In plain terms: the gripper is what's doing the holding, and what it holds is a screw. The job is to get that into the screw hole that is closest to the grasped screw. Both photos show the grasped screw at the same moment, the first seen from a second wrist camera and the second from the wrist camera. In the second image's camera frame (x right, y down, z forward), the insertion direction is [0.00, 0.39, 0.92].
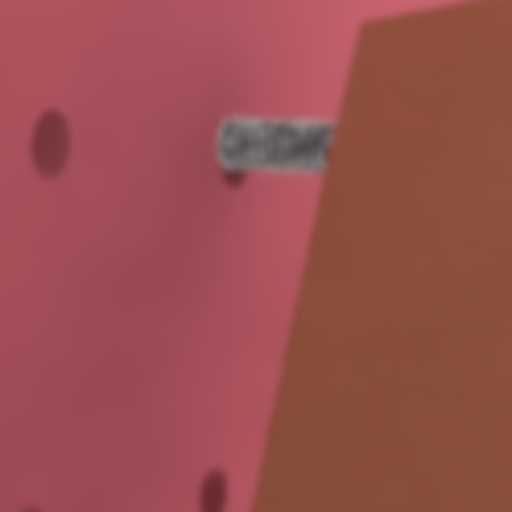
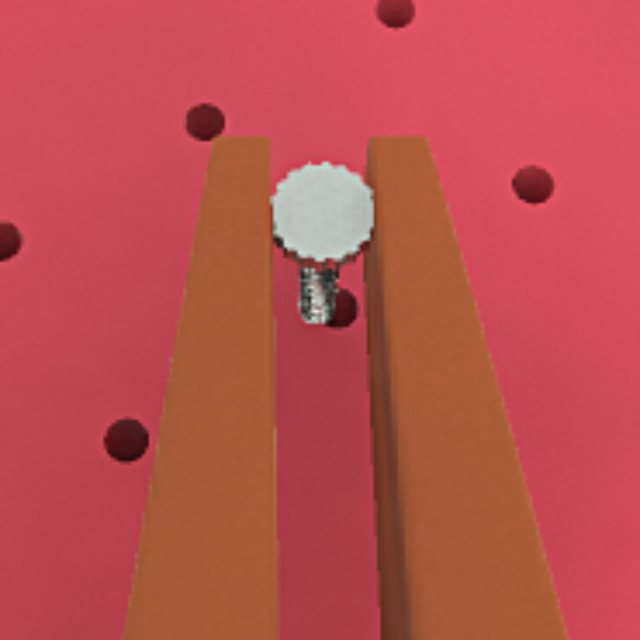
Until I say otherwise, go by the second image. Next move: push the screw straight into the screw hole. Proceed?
Not yet. Shift the screw 2.2 mm right. Then slide it straight in.
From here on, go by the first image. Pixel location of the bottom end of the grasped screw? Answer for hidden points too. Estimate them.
(227, 143)
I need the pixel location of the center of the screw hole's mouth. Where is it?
(235, 159)
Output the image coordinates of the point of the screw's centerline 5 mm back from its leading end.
(286, 145)
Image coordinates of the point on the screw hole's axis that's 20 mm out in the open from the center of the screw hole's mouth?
(478, 175)
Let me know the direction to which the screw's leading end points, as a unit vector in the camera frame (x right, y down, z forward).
[-0.92, -0.03, 0.40]
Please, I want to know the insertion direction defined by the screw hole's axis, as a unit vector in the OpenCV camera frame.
[-0.92, -0.05, 0.39]
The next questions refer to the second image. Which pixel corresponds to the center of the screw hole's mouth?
(337, 308)
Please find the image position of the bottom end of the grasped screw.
(316, 307)
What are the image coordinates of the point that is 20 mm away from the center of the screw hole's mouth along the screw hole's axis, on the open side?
(348, 241)
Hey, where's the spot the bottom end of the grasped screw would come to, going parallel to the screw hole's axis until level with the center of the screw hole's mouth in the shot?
(316, 308)
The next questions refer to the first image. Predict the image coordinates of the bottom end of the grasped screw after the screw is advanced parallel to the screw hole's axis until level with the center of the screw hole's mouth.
(225, 142)
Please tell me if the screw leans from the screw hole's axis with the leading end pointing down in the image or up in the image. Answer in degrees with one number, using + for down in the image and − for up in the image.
1
